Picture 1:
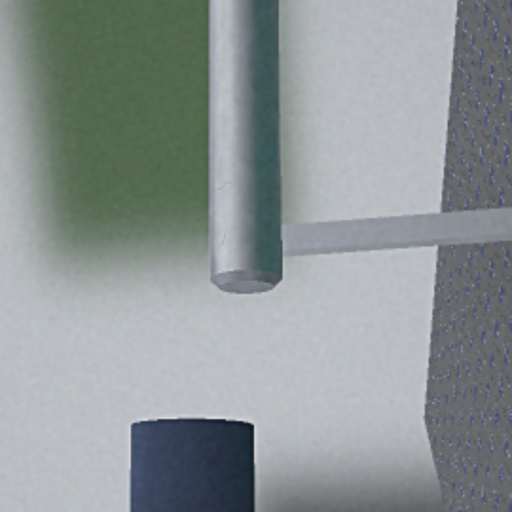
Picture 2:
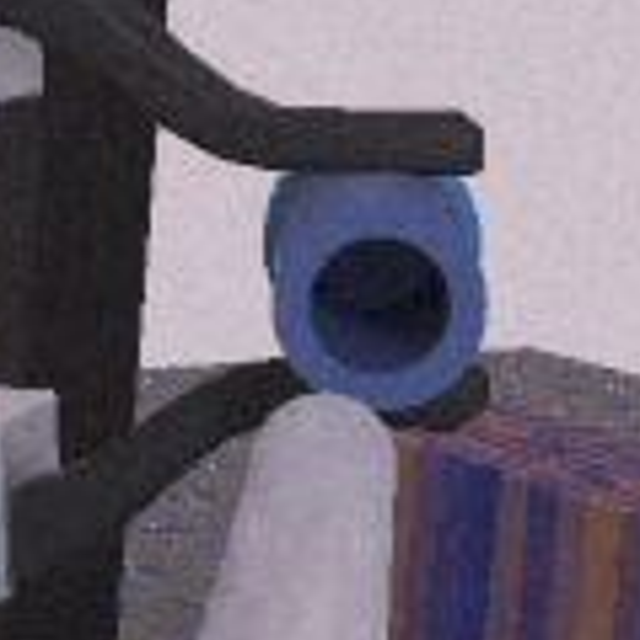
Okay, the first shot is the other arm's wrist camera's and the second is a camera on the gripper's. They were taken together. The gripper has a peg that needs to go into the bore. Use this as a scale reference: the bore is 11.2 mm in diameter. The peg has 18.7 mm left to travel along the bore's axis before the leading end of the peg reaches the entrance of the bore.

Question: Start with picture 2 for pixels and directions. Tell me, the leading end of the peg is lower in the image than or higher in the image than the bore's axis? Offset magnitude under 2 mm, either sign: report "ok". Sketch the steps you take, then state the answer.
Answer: Leading end at (324, 457), bore at (379, 305)
Gap along the axis ≈ 18.7 mm
Pushed straight in, it lands at (325, 398)
Its miss has a component of 92.6 px toward the bottom of the picture
Scale that way ≈ 12.3 px/mm
Offset = 92.6 / 12.3 = 7.5 mm
Final answer: lower

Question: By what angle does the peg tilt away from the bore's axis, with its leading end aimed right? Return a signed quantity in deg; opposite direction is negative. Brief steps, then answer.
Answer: Leading end at (324, 457)
30 mm back along its center line: (304, 585)
If it were straight, that would be at (324, 585)
The difference has a component of 20.5 px left
At about 17.06 px/mm, that's 20.5 / 17.06 = 1.2 mm
Its tail end leans asin(1.2 / 30) = 2° that way, so its leading end points right
Final answer: +2

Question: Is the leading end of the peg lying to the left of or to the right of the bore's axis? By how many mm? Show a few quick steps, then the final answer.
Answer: Leading end at (324, 457), bore at (379, 305)
Gap along the axis ≈ 18.7 mm
Pushed straight in, it lands at (325, 398)
Its miss has a component of 54.6 px left
Scale that way ≈ 12.65 px/mm
Offset = 54.6 / 12.65 = 4.3 mm
Final answer: 4.3 mm left
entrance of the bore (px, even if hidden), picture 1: (192, 425)
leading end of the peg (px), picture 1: (246, 287)
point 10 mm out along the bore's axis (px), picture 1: (192, 355)
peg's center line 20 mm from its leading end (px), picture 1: (245, 149)
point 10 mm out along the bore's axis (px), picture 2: (382, 330)
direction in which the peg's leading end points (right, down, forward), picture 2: [0.03, -0.14, 0.99]
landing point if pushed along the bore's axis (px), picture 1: (247, 422)
